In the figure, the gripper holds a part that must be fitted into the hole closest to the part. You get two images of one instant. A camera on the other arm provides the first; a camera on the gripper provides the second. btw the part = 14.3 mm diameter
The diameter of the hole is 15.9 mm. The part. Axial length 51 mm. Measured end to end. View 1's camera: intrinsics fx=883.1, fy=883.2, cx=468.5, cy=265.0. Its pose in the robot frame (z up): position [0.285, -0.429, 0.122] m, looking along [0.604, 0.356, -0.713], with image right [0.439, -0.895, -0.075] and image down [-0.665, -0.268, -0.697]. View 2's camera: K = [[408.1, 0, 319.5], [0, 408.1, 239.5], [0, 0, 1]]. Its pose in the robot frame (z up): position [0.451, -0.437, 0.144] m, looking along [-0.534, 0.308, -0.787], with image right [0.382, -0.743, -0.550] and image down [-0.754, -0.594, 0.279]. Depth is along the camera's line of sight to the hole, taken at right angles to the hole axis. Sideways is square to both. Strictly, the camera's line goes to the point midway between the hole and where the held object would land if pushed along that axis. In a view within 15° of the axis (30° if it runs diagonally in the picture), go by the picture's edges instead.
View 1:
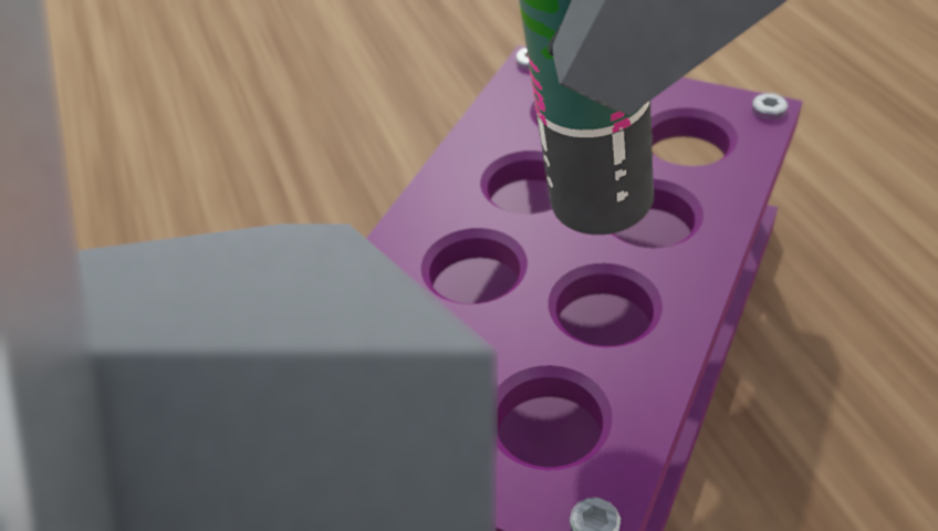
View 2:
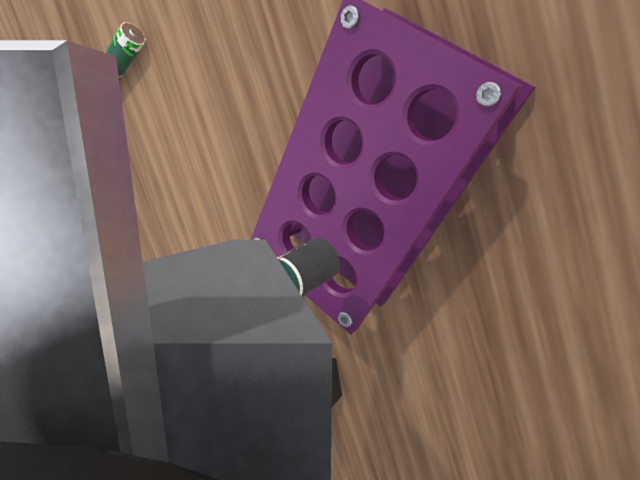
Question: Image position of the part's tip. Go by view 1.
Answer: (601, 198)

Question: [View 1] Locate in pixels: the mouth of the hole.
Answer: (604, 303)

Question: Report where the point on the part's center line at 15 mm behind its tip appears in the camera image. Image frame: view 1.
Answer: (594, 117)

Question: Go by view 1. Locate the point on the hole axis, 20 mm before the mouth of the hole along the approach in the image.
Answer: (609, 212)

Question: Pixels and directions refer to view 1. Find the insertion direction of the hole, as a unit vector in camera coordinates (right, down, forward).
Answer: [0.08, 0.70, 0.71]

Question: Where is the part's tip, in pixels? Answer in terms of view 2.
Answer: (323, 257)

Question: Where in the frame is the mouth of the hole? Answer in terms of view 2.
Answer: (363, 231)

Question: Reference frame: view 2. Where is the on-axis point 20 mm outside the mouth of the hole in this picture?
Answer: (335, 247)

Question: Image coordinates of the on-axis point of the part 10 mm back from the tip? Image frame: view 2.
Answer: (303, 269)

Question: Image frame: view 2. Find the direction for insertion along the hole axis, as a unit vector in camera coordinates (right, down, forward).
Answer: [0.55, -0.28, 0.79]

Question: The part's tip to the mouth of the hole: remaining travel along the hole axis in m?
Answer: 0.025 m

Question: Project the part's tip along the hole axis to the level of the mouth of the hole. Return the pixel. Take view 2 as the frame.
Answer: (359, 237)

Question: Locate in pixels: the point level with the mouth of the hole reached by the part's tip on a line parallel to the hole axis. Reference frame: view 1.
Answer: (596, 315)

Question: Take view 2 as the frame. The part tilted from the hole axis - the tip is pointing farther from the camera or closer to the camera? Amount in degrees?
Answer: Closer, 7°

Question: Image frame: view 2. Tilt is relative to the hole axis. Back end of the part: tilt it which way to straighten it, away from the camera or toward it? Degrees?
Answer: Toward the camera, 7°

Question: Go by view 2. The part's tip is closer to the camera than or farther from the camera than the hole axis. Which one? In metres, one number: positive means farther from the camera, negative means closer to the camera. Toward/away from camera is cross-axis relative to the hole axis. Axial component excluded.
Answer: 0.003

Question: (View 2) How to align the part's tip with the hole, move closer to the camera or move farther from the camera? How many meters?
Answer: Closer, 0.003 m

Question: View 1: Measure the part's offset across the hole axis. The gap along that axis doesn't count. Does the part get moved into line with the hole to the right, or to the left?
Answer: right

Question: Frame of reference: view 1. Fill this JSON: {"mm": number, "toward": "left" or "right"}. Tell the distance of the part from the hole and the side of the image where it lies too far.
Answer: {"mm": 1, "toward": "left"}
